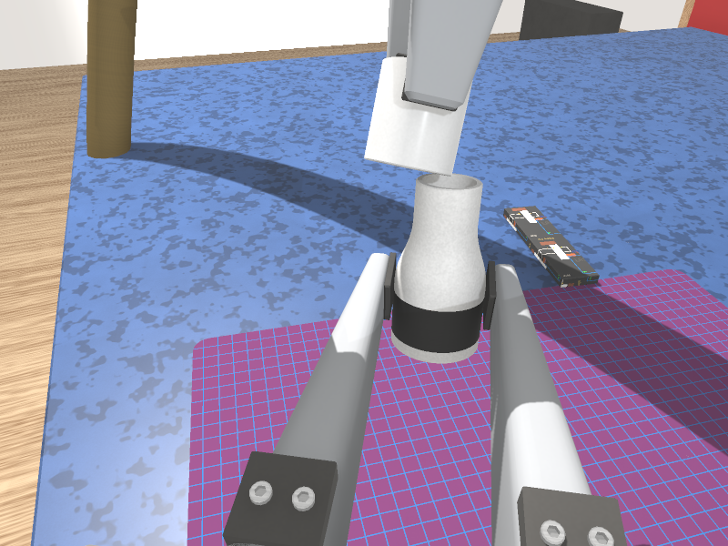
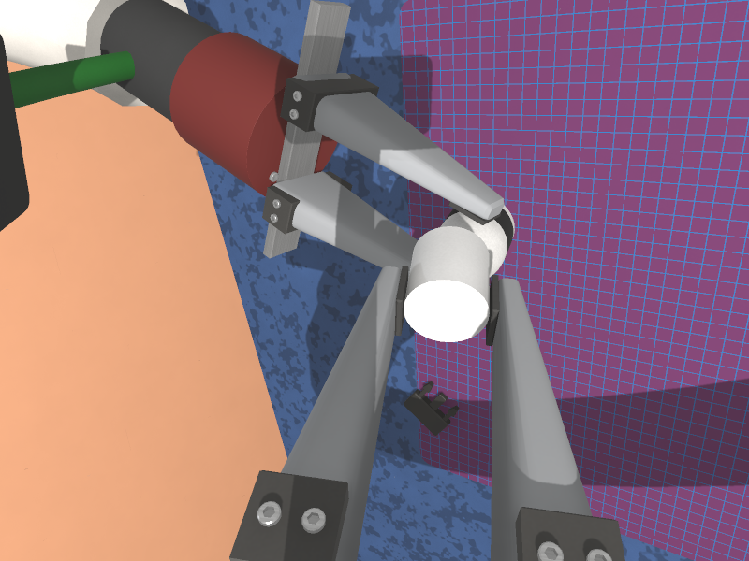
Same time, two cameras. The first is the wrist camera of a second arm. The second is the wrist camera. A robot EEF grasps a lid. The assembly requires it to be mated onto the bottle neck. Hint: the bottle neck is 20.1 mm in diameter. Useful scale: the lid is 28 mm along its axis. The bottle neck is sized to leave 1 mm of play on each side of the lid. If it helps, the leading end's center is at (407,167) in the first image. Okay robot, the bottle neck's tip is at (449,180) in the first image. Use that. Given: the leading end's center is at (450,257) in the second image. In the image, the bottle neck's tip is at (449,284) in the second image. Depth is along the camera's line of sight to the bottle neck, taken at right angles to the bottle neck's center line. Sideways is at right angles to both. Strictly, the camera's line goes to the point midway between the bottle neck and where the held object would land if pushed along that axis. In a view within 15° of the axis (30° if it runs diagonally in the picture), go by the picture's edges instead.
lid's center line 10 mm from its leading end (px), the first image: (414,133)
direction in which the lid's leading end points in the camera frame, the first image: [-0.19, 0.97, 0.18]
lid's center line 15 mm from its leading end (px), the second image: (448,285)
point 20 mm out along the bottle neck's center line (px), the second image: (434,311)
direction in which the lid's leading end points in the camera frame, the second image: [0.14, -0.63, 0.76]
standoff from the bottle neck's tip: 4 mm
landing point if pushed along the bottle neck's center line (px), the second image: (453,252)
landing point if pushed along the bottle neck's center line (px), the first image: (406,180)
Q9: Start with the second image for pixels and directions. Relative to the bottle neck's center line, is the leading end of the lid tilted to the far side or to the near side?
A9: near side
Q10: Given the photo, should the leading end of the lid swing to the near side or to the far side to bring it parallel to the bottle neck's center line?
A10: far side
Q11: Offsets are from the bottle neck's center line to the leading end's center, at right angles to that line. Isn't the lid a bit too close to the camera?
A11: Yes
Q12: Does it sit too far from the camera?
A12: No.
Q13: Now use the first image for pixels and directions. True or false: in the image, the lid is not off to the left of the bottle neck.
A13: False
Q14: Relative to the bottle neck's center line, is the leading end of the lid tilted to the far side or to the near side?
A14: near side
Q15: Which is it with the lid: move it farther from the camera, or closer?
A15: Move it farther from the camera, 3 mm.
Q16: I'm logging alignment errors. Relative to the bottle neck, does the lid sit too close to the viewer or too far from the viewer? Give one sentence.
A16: It sits too close to the viewer.
